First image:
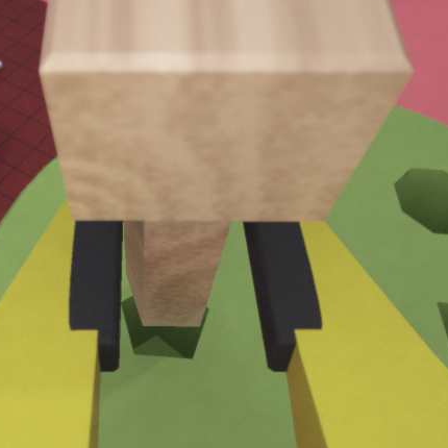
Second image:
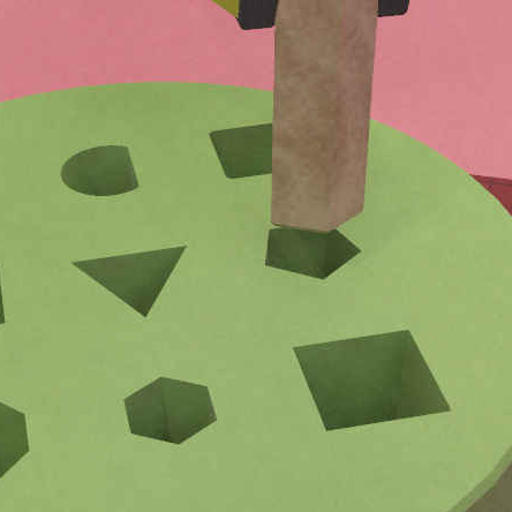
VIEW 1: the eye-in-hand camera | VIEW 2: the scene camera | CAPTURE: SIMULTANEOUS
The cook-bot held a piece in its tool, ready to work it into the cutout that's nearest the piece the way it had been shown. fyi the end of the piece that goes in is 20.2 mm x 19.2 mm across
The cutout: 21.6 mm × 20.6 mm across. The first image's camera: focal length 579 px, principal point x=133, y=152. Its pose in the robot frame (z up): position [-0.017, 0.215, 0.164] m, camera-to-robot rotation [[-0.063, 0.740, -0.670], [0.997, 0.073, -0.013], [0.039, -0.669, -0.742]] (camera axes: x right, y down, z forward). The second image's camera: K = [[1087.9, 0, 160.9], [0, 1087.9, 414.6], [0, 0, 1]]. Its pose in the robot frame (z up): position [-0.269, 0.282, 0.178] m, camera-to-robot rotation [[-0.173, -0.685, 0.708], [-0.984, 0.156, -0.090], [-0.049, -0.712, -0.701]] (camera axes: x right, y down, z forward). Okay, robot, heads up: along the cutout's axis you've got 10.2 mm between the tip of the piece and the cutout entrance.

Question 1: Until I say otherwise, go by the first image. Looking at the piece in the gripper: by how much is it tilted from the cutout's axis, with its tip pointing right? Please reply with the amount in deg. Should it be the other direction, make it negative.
1
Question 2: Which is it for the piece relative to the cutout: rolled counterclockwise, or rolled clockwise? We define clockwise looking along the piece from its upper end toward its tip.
counterclockwise
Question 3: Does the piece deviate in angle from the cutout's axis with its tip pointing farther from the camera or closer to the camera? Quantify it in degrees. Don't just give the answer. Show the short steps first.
If it were straight, the piece would be seen about 29° from end-on
It's seen about 20° from end-on
Its upper end leans 29 - 20 = 9° closer to the camera, so its tip points farther from the camera
=> farther, 9°
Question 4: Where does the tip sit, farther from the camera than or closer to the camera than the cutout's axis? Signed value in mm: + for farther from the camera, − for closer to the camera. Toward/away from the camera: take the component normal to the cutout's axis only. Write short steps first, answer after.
The first image: tip at x=170, y=289, cutout at x=164, y=319
The second image: tip at x=311, y=215, cutout at x=309, y=248
Let g be the gap along the axis, d the offset away from the first image's camera, and s the offset to the right in the first image
s ≈ 0.2 mm
In the first image it looks 6.5 mm out along the axis: 0.45 g + 0.9 d = 6.5
In the second image it looks 7.0 mm out along the axis: 0.81 g - 0.58 d - 0.1 s = 7.0
Solving: g = 10.2 mm, d = 2.1 mm
=> 2.1
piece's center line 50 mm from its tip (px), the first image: x=184, y=179
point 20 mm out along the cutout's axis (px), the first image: x=171, y=276
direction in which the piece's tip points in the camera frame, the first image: [0.01, 0.54, 0.84]
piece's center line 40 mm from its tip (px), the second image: x=320, y=20
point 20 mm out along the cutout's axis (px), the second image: x=313, y=169
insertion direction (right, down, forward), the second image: [0.05, 0.71, 0.70]
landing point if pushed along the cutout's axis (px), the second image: x=309, y=254
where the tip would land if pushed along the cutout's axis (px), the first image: x=166, y=310
